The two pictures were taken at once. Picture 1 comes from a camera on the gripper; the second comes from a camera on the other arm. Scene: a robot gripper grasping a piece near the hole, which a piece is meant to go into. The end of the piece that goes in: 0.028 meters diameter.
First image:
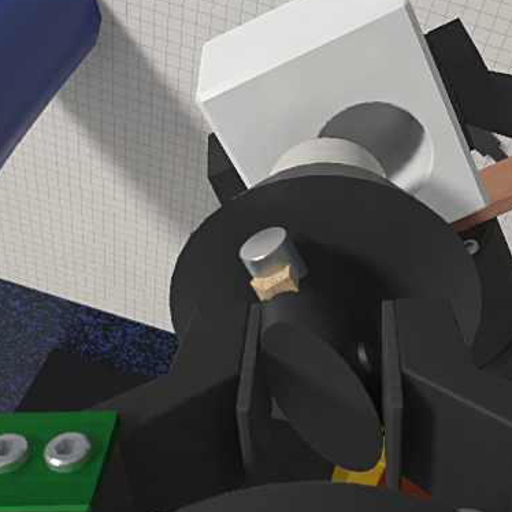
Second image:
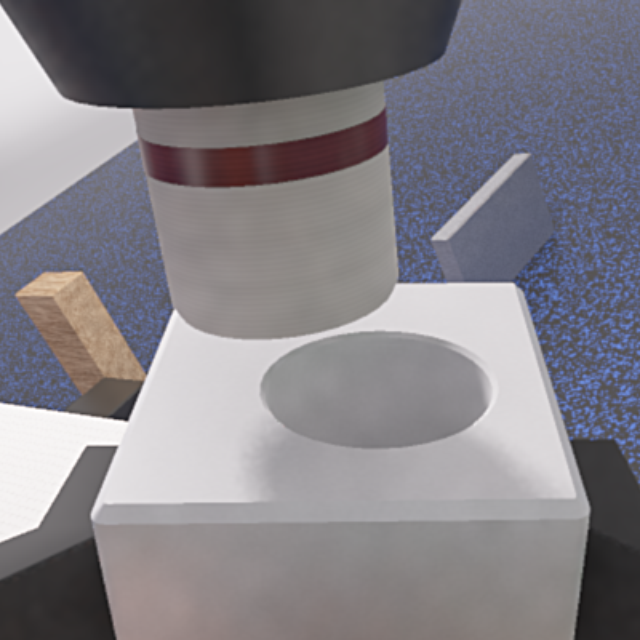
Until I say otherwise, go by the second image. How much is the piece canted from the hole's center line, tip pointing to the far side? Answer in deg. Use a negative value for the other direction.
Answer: -2.3
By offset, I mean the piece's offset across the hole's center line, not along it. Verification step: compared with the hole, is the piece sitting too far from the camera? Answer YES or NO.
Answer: YES
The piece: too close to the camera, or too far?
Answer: Too far
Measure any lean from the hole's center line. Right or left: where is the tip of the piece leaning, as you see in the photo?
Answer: right
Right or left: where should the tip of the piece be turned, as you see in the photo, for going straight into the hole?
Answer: left
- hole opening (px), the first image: [372, 160]
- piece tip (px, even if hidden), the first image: [327, 190]
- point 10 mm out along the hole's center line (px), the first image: [377, 179]
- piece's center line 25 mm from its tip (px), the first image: [326, 248]
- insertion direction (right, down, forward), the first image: [-0.09, -0.58, 0.81]
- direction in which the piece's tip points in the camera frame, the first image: [-0.01, -0.58, 0.82]
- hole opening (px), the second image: [378, 383]
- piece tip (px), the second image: [286, 294]
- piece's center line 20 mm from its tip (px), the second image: [263, 130]
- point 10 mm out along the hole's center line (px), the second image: [377, 312]
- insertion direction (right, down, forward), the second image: [0.01, 0.85, 0.53]
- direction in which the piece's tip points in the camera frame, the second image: [0.08, 0.86, 0.50]
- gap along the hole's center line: 11.1 mm
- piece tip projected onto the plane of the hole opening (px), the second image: [292, 372]
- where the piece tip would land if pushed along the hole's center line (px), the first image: [324, 168]
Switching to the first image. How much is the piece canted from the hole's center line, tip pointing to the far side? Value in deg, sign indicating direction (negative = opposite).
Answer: +1.0
